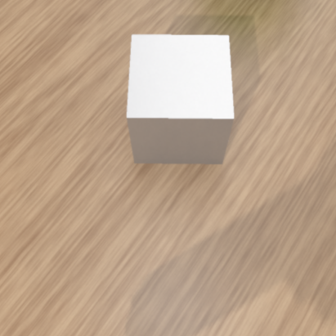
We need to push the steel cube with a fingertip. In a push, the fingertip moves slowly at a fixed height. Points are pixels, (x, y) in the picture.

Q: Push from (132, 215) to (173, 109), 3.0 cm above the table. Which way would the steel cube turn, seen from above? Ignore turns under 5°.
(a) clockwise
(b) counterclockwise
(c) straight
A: c

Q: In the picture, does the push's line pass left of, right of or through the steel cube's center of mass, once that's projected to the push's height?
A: Through it

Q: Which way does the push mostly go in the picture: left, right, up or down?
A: up
